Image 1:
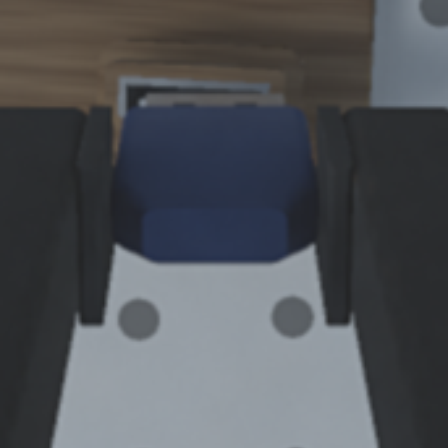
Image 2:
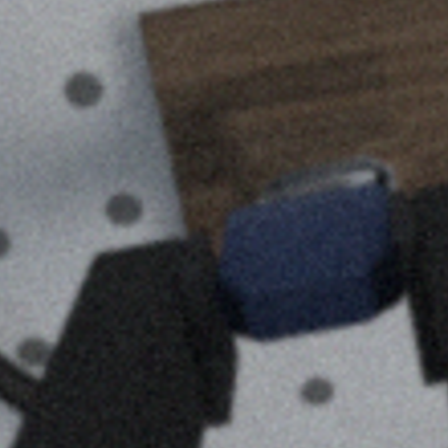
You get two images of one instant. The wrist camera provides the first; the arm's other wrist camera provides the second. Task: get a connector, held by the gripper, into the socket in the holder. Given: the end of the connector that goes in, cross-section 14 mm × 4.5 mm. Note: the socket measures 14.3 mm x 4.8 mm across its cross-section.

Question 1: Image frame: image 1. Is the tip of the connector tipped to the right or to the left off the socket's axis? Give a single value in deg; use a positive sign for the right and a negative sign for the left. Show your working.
Tip at (214, 113)
30 mm back along its center line: (214, 213)
If it were straight, that would be at (195, 136)
The difference has a component of 18.6 px to the right
At about 11.6 px/mm, that's 18.6 / 11.6 = 1.6 mm
Its back end leans asin(1.6 / 30) = 3° that way, so its tip points to the left
So: -3

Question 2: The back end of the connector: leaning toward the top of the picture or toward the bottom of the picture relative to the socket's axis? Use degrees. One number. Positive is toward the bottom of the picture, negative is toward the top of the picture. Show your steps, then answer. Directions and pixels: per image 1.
Tip at (214, 113)
30 mm back along its center line: (214, 213)
If it were straight, that would be at (195, 136)
The difference has a component of 78.3 px toward the bottom of the picture
At about 11.51 px/mm, that's 78.3 / 11.51 = 6.8 mm
Its back end leans asin(6.8 / 30) = 13° that way, so its tip points toward the top of the picture
So: +13

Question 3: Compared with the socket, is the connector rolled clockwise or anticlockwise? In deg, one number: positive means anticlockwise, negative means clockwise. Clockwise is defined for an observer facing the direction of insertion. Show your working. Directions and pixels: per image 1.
Across its tip, its midline runs from (146, 113) to (282, 113)
Matched to the socket, that would run from (146, 110) to (282, 116)
So it's rolled about 2° anticlockwise
So: +2

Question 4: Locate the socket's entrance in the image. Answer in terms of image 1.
(192, 109)

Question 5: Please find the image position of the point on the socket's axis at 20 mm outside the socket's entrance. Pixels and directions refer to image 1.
(178, 123)

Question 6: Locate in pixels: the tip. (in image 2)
(310, 202)

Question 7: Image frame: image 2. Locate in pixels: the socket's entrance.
(328, 187)

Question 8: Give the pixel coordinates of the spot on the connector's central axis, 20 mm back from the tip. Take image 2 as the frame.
(310, 257)

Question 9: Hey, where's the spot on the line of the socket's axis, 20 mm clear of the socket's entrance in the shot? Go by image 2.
(349, 274)

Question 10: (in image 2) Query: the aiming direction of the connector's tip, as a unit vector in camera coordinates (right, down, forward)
[0.00, -0.26, 0.97]

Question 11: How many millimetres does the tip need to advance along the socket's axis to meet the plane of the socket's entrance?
3.0 mm

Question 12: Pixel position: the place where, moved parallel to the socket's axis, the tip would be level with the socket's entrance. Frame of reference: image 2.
(307, 190)

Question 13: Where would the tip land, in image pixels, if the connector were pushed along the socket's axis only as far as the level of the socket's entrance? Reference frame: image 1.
(216, 111)

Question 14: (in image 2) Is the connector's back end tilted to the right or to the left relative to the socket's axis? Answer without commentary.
left
